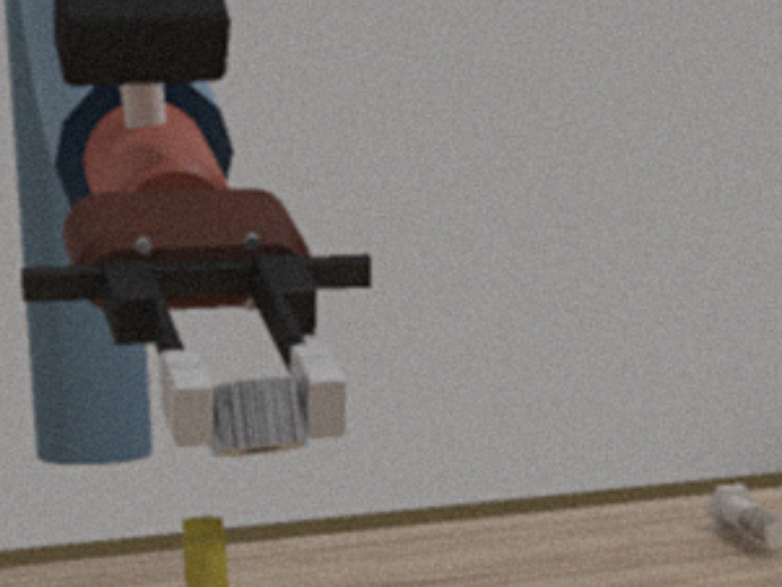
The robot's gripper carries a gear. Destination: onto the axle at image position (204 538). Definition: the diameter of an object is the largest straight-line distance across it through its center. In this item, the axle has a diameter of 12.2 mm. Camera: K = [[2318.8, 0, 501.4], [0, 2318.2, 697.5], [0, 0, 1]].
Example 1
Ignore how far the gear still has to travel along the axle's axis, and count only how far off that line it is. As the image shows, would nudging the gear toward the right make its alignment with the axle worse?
Yes
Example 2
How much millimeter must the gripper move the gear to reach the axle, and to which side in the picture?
17 mm to the left
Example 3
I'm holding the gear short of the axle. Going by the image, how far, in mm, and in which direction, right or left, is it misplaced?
17 mm, right
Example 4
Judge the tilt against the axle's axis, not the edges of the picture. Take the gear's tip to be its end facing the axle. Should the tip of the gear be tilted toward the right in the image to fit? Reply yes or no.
no
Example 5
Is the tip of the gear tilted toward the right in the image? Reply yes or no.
yes
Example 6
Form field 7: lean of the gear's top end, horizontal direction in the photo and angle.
Left, 4°
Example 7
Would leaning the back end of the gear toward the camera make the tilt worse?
No
